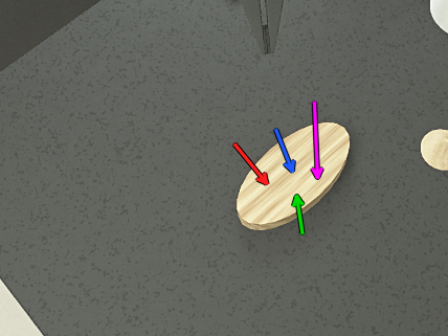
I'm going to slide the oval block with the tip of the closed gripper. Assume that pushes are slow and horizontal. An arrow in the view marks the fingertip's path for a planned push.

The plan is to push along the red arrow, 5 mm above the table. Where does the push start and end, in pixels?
From (235, 144) to (266, 183)

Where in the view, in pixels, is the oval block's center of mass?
(294, 175)

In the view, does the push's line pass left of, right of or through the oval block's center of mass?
Left of it

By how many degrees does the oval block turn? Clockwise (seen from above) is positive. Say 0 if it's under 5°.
-16
